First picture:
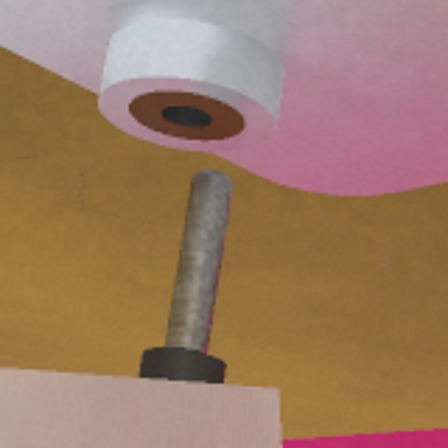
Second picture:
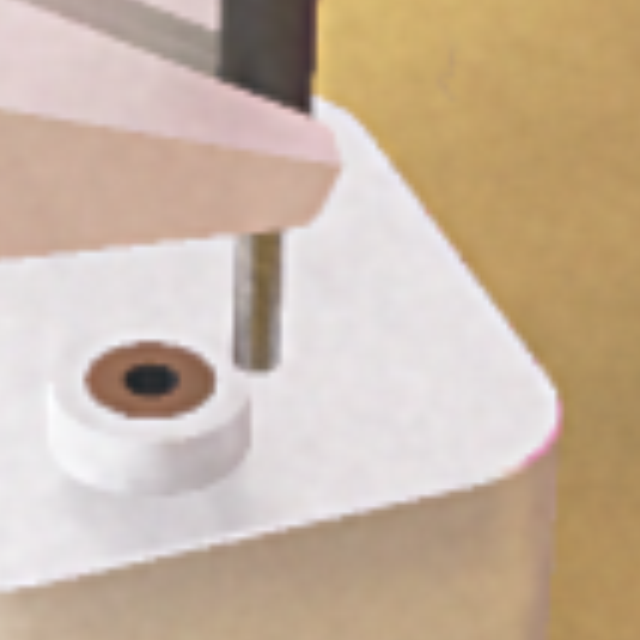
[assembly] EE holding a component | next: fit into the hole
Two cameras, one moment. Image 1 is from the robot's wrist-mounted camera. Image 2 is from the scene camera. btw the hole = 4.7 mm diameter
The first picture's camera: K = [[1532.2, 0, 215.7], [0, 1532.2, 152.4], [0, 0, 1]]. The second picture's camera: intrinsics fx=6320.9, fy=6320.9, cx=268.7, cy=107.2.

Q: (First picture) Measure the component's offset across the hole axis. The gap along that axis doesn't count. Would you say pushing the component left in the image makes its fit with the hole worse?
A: No

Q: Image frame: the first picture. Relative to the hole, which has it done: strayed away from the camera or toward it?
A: away

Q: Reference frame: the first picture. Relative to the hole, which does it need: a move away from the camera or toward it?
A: toward

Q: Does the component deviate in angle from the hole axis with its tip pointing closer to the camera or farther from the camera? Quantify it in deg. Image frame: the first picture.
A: closer, 1°
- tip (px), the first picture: [213, 175]
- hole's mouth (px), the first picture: [186, 116]
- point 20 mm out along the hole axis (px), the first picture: [152, 328]
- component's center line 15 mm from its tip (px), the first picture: [189, 327]
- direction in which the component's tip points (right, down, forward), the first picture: [0.15, -0.92, 0.36]
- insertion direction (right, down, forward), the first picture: [0.14, -0.92, 0.37]
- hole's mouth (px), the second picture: [150, 380]
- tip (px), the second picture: [255, 364]
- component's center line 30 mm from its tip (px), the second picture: [266, 53]
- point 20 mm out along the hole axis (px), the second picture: [153, 175]
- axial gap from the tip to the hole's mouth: 2.3 mm
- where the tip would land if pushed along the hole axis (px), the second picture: [255, 387]
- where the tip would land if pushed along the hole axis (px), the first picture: [216, 153]
